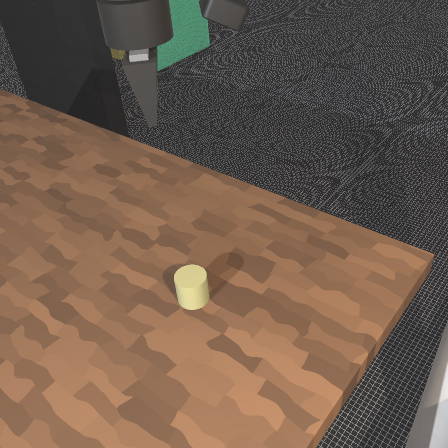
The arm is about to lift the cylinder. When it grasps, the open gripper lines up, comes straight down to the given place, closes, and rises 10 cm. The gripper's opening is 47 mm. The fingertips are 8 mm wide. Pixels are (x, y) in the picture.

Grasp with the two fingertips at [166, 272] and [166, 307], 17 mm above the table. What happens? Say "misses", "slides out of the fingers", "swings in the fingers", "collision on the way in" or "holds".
misses
